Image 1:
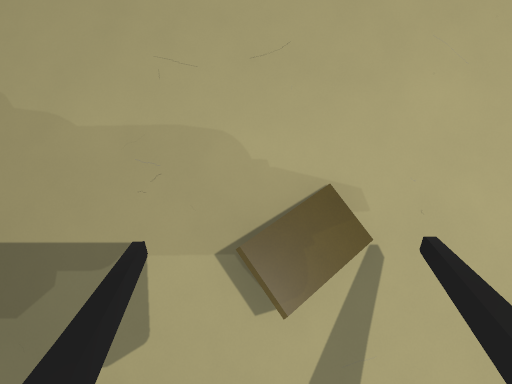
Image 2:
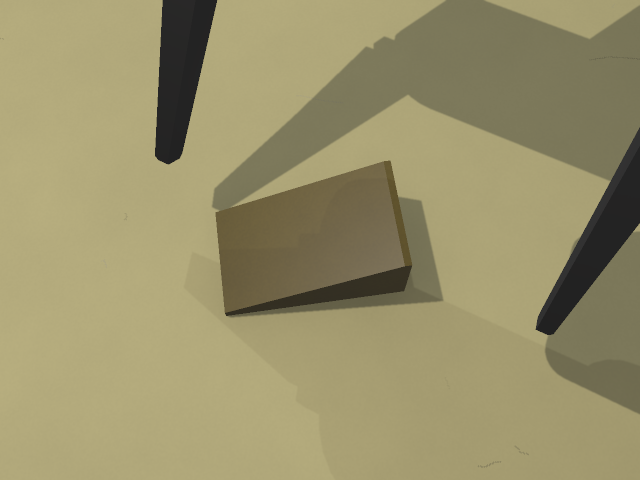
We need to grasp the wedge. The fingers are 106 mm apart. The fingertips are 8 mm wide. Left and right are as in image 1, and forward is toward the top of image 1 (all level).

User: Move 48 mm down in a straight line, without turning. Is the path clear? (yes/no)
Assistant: no
